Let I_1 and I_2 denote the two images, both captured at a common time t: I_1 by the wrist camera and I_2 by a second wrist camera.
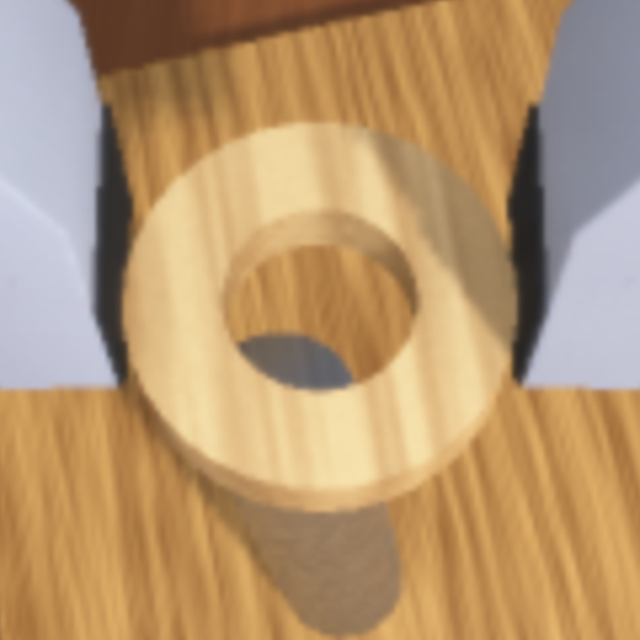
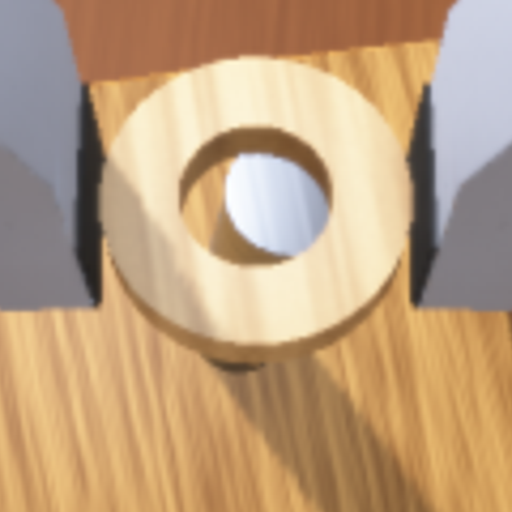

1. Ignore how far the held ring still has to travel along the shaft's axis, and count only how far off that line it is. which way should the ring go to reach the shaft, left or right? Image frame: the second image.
right
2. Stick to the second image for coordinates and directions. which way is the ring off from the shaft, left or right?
left
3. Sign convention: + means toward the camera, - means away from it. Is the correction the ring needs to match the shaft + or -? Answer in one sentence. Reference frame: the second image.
The correction is -.
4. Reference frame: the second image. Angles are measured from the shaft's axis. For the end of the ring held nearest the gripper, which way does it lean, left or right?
left
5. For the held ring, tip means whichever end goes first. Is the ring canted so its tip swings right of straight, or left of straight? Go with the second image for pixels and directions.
Right
